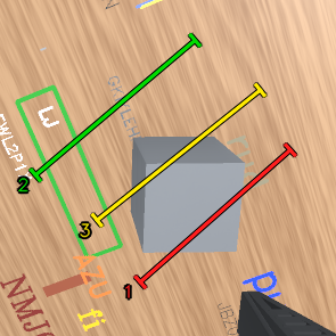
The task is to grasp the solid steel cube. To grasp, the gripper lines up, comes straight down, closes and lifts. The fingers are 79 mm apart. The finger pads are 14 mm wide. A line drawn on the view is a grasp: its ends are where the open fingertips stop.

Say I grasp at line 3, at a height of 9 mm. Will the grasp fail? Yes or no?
No
